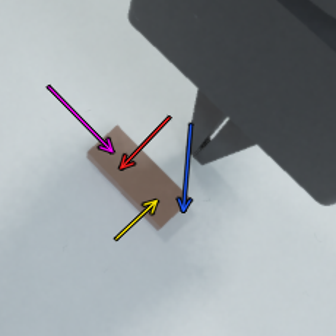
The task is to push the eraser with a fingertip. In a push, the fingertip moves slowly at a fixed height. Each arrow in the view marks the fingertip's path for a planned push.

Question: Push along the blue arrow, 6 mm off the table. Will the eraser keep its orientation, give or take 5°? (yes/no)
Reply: no
